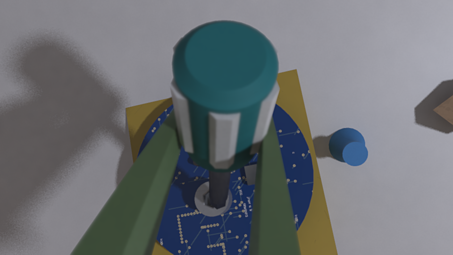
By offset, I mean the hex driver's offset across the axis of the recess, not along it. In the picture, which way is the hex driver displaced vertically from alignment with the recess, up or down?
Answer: Down
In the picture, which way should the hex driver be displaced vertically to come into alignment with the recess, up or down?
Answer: Up
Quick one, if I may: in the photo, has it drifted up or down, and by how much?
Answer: Down, 1 mm
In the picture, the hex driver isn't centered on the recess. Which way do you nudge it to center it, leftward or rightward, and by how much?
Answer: Leftward, 5 mm
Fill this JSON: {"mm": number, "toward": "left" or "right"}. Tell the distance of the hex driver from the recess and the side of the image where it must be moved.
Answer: {"mm": 5, "toward": "left"}
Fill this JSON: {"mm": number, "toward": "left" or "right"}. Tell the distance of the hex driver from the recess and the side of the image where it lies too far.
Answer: {"mm": 5, "toward": "right"}
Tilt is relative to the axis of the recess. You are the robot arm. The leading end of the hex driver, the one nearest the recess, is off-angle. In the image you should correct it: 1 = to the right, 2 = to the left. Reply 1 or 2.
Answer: 1
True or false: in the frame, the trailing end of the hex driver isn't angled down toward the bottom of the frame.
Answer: True
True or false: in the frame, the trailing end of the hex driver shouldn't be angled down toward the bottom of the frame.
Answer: False
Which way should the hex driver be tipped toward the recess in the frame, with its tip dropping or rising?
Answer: rising
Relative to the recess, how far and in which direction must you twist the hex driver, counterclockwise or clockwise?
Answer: Twist it 17° counterclockwise.
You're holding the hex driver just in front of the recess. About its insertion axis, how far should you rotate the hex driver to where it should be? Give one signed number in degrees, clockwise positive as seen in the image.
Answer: -17°
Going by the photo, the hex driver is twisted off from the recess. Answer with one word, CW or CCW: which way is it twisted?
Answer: CW
